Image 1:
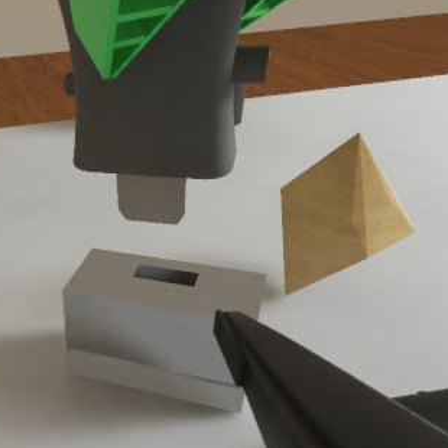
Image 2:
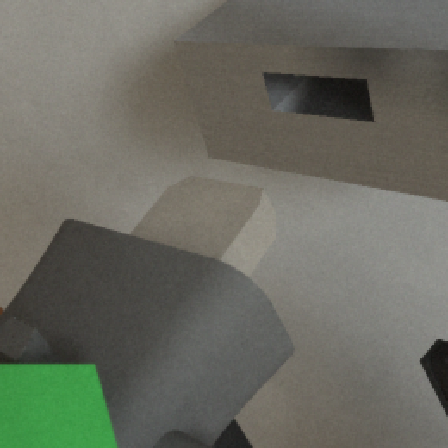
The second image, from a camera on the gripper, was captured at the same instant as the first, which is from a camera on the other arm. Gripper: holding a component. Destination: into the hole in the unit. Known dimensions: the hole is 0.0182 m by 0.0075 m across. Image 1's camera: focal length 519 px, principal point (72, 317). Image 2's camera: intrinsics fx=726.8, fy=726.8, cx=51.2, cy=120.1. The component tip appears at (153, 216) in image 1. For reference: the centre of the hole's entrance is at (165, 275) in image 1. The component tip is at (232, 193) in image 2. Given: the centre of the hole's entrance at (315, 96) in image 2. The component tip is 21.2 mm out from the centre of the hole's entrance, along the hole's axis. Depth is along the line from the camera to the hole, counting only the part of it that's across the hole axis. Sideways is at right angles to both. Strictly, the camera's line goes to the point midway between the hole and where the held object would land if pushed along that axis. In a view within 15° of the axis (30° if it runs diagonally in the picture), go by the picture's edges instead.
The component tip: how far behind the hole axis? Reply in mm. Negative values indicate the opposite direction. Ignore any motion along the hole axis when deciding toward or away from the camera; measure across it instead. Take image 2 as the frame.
+6.2
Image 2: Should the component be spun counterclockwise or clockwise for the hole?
Clockwise
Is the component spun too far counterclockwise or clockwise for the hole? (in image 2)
Counterclockwise
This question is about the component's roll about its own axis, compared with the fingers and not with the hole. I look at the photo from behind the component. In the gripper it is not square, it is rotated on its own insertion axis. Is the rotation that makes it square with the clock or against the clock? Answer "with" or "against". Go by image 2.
with
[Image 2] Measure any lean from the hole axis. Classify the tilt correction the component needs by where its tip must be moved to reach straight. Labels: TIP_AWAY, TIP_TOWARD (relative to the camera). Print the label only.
TIP_AWAY
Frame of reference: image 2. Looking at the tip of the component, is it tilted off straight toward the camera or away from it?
Toward
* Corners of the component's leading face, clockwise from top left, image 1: (130, 209), (180, 213), (177, 224), (126, 220)
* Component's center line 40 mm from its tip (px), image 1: (152, 61)
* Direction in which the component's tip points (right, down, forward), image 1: [0.12, 0.69, 0.72]
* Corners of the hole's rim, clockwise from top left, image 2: (262, 72), (366, 79), (374, 122), (271, 110)
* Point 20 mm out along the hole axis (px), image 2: (246, 163)
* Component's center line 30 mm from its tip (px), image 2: (116, 347)
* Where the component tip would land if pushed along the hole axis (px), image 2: (303, 122)
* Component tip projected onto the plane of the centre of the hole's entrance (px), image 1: (150, 282)
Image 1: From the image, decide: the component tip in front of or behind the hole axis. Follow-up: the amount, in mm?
In front, 4.6 mm
